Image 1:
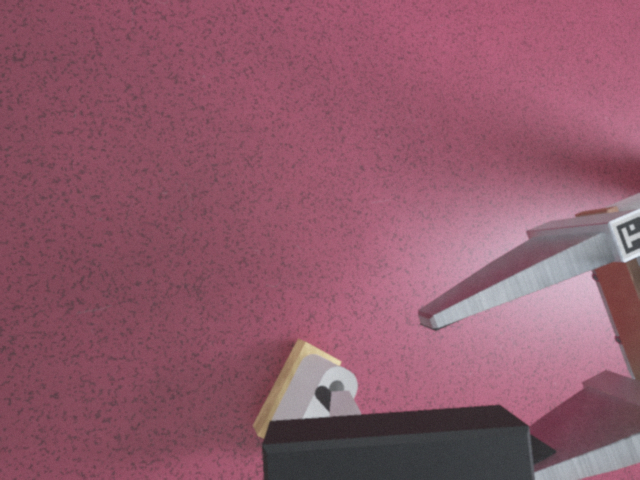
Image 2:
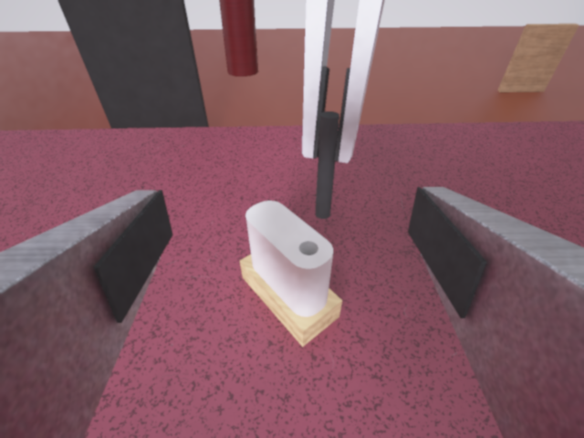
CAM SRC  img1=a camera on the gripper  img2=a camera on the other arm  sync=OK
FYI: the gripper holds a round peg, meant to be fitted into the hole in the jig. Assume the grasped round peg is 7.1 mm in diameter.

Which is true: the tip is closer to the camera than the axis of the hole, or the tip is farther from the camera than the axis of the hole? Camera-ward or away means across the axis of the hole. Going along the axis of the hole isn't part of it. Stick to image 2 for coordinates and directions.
Farther
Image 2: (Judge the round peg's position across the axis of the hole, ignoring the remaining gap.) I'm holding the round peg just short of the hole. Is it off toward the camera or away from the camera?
It's off away from the camera.
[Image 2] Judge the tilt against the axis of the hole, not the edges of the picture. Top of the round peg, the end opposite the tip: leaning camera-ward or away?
Away
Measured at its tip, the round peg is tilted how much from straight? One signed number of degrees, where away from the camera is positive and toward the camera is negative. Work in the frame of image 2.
-3°
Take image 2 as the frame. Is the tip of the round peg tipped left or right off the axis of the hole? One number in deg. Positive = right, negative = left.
0
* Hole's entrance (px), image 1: (336, 389)
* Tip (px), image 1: (321, 392)
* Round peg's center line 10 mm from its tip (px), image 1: (328, 399)
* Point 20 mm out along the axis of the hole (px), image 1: (353, 400)
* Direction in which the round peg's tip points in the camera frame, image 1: [-0.29, 0.10, 0.95]
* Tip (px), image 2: (322, 214)
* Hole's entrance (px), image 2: (308, 248)
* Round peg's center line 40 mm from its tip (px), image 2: (328, 131)
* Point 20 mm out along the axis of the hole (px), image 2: (310, 215)
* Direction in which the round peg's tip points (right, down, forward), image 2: [0.01, 0.78, 0.63]
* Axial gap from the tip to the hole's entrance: 11 mm
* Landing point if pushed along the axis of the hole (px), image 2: (321, 231)
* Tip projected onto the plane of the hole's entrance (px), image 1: (314, 386)
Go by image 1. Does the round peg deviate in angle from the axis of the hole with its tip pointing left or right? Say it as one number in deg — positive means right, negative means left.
3
